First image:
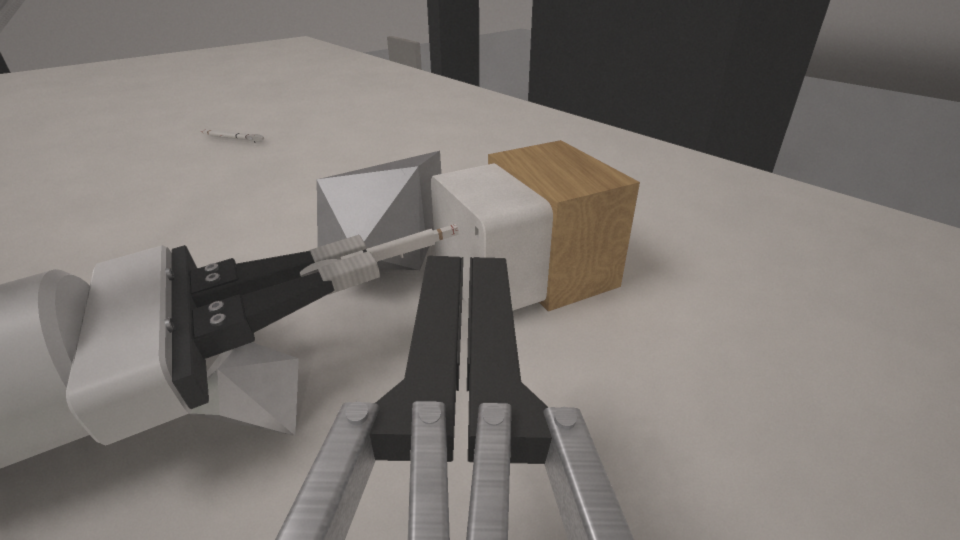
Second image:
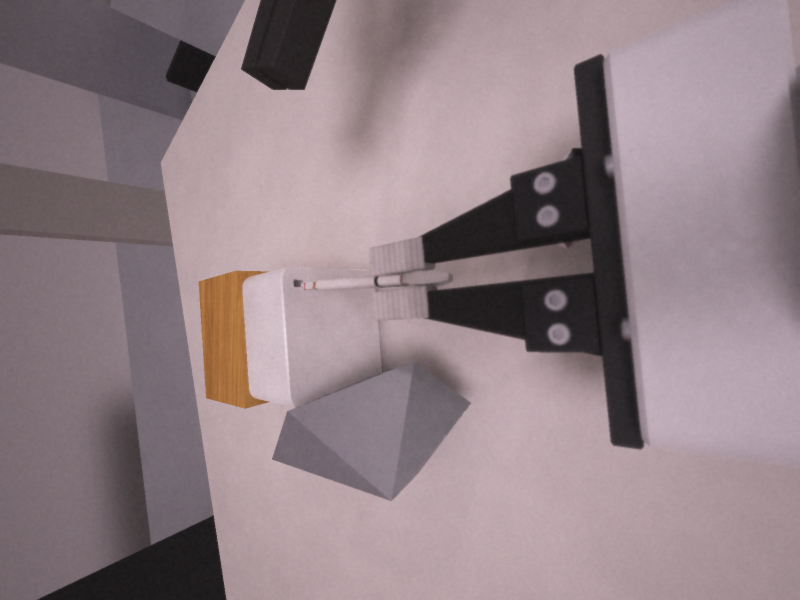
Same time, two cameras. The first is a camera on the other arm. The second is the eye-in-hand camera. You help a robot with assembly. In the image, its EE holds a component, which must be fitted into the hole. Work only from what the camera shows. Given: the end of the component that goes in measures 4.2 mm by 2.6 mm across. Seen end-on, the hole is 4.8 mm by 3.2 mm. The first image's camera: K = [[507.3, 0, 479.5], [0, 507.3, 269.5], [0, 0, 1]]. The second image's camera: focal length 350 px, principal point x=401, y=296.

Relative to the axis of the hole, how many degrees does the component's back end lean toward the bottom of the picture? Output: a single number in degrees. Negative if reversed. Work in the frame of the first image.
2.8
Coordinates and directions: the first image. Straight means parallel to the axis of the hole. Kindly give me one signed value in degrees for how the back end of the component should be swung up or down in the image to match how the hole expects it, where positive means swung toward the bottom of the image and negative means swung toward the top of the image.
-2.8°
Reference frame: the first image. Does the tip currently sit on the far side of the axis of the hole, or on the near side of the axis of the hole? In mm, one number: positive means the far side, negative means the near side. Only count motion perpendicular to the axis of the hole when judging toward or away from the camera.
0.6
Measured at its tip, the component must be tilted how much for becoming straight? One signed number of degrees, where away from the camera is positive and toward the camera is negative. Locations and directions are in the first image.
+5.7°
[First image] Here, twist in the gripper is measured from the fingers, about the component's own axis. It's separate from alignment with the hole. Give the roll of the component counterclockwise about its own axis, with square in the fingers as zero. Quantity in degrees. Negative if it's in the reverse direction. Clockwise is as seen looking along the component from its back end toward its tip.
-8.1
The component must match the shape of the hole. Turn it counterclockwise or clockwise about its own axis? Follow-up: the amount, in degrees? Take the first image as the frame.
Counterclockwise, 8.3°
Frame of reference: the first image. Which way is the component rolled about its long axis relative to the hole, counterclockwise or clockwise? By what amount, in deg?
Clockwise, 8.3°
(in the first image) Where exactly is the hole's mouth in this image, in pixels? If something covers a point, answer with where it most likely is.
x=476, y=232
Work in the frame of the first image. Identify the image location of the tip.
x=457, y=229
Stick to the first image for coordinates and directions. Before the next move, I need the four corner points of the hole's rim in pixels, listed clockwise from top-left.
x=475, y=225, x=478, y=229, x=478, y=238, x=475, y=235
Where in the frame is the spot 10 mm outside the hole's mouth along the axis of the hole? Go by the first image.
x=456, y=237
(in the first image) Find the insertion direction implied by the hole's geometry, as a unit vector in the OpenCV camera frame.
[0.89, -0.26, 0.37]
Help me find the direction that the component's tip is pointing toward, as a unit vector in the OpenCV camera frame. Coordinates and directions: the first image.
[0.91, -0.30, 0.28]
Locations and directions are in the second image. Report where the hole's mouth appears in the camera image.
x=298, y=283
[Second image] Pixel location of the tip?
x=304, y=286
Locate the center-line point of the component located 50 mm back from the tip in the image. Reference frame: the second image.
x=404, y=280
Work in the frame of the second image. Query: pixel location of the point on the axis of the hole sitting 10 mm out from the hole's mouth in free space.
x=312, y=280
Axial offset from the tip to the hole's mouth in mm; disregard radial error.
8.3 mm
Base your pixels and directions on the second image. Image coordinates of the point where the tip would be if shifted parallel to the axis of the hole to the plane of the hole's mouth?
x=293, y=288
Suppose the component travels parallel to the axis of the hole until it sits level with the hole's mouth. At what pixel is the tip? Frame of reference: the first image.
x=474, y=224
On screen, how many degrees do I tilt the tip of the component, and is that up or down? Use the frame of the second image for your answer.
4.1°, down
